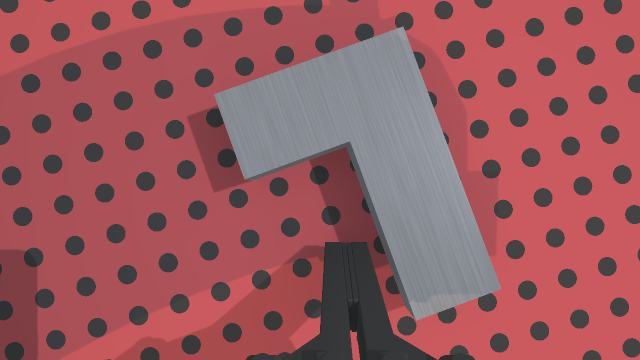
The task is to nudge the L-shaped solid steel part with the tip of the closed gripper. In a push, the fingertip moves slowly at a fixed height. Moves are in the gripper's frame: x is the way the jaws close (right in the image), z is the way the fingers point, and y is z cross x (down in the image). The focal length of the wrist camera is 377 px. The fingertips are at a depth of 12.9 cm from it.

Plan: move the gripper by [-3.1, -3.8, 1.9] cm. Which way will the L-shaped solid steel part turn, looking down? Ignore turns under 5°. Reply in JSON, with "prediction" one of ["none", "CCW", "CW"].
{"prediction": "CW"}
